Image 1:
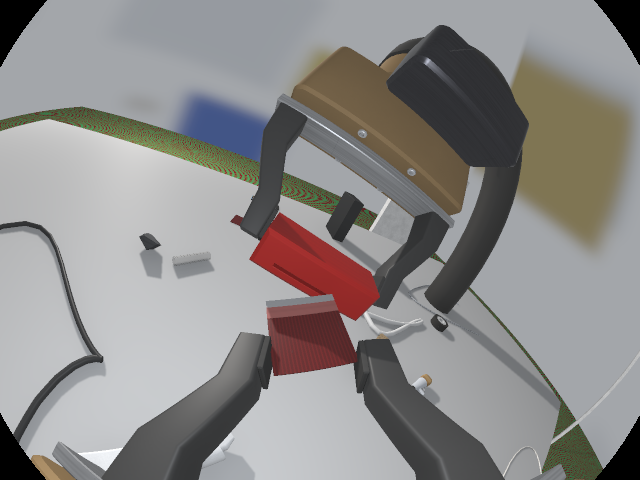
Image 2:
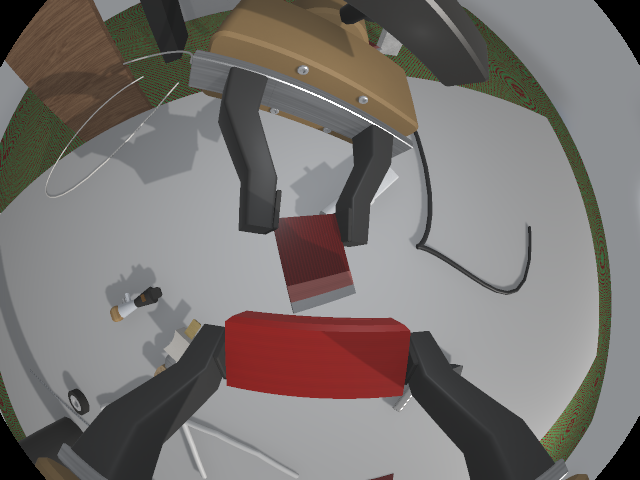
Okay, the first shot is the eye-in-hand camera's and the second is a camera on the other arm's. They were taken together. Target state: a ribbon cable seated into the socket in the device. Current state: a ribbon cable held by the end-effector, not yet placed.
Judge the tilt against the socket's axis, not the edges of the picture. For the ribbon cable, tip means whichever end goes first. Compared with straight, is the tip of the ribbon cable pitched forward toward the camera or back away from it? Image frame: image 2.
The tip is pitched back away from the camera.
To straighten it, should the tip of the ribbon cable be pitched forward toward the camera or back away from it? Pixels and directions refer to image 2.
The tip should be pitched forward toward the camera.
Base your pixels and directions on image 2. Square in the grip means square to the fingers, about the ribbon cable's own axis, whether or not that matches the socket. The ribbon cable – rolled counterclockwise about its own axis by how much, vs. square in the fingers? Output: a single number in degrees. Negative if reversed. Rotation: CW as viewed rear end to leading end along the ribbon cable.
-1
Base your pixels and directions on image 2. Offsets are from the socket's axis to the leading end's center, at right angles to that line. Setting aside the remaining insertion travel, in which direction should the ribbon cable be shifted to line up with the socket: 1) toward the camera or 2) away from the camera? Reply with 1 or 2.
1
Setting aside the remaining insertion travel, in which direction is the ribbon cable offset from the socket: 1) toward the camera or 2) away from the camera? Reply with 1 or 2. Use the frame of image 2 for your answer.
2
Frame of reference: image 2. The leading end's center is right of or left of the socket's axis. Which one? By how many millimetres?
left, 2 mm
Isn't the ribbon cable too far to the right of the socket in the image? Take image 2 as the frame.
No
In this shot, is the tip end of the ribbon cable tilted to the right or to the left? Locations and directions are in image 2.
It's tilted to the right.
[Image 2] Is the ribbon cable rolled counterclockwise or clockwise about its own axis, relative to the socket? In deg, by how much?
counterclockwise, 32 degrees
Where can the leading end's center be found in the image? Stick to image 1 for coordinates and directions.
[299, 298]
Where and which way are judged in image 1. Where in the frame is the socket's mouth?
[302, 282]
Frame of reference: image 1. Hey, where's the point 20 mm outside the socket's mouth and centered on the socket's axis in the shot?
[298, 311]
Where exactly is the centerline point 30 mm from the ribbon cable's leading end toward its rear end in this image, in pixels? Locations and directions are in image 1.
[314, 356]
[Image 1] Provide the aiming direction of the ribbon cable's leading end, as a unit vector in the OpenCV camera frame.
[-0.24, -0.49, 0.84]
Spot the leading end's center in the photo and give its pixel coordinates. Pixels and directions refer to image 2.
[327, 302]
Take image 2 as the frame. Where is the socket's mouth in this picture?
[331, 318]
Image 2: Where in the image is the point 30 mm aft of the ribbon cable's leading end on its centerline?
[308, 228]
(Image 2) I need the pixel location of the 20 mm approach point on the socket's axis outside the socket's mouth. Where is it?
[334, 264]
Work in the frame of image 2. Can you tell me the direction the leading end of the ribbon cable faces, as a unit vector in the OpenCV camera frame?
[0.24, 0.96, -0.15]
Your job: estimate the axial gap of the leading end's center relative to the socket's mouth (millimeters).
5 mm
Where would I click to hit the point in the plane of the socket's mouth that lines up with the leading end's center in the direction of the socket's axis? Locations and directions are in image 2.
[326, 316]
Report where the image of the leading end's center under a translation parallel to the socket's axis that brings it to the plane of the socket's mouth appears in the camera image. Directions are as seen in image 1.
[300, 291]
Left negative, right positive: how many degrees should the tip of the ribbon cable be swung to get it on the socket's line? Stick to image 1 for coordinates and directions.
16°
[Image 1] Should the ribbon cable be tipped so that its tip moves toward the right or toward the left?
Its tip should move toward the right.
